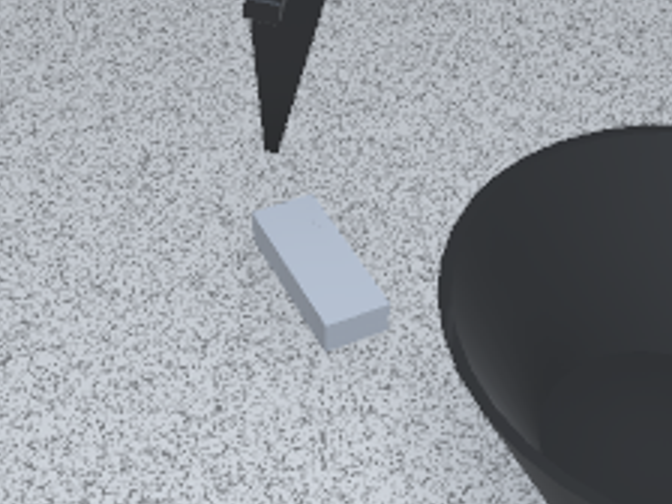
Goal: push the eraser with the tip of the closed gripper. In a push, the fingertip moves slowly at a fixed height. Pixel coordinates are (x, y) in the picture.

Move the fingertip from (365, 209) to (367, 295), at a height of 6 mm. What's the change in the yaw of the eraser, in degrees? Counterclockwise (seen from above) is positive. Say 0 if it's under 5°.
-11
